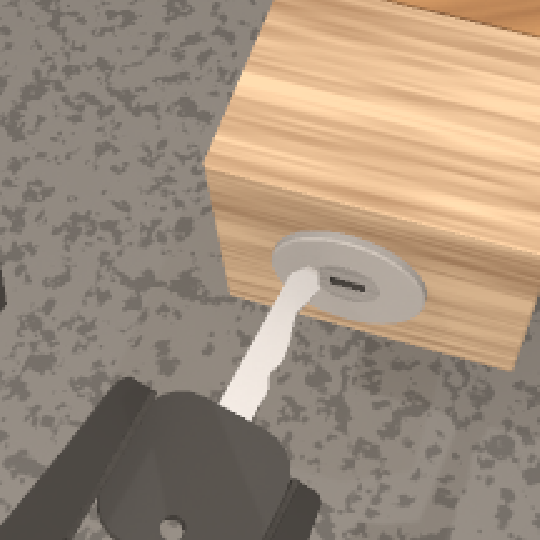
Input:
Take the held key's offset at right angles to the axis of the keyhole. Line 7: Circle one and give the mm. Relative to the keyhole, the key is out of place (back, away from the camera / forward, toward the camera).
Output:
Forward, toward the camera, 2 mm
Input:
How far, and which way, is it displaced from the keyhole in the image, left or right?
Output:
7 mm left
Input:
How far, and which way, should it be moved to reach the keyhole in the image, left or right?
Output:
7 mm right
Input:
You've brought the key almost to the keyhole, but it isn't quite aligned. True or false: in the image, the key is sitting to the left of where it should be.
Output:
True
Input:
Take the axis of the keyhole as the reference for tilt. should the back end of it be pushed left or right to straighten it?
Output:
right
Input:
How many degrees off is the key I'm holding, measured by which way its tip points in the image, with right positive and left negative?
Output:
8°
